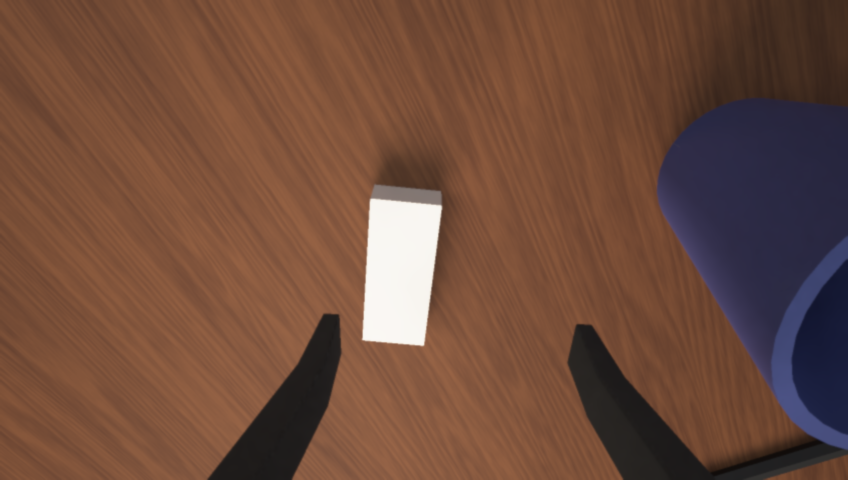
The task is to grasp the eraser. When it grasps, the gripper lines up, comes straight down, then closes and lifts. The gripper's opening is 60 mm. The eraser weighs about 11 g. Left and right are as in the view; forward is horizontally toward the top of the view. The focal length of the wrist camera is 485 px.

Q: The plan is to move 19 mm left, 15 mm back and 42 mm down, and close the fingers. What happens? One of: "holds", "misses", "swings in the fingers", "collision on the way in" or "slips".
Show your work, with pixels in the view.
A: Open fingertips: [310, 292] and [480, 299]
Their height above the table: 4 mm
Way in: clear.
The fingers overlap it by 8 mm from their tips.
Width at the pads: 21 mm
Once gripped, the pads press on it head-on.
Weight: about 11 g
Center of mass: [400, 268], 12 mm horizontally from the middle of where it's gripped
The pads can hold that.
Answer: holds

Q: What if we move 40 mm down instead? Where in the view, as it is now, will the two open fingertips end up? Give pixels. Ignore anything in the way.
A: [360, 258] and [540, 266]

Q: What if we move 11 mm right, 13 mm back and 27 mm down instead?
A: [391, 313] and [578, 321]

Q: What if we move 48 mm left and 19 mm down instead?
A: [190, 291] and [393, 300]
